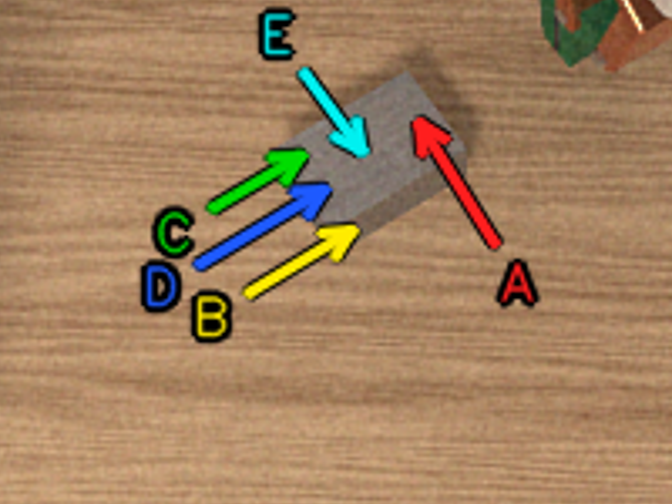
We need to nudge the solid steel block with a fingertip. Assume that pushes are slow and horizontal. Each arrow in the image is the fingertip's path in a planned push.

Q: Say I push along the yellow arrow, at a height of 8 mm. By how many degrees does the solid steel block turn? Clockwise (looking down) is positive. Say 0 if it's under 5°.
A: -14
